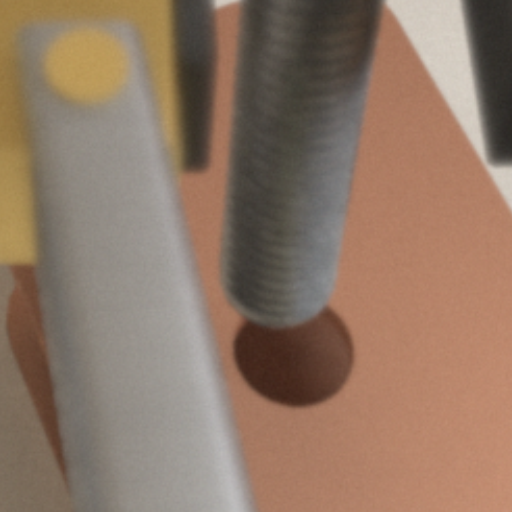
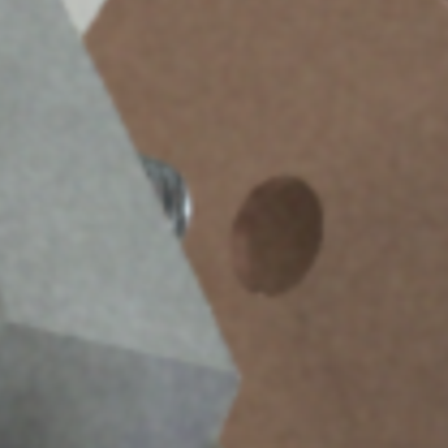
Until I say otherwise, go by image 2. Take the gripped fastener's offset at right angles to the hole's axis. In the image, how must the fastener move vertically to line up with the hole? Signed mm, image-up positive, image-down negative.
+1.9 mm
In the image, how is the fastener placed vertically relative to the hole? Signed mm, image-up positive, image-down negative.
-1.9 mm
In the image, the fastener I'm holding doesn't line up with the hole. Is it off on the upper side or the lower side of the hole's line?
lower
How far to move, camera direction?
2.0 mm toward the camera.
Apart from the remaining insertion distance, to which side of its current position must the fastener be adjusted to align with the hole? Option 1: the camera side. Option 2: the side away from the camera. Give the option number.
1
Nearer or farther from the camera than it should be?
farther
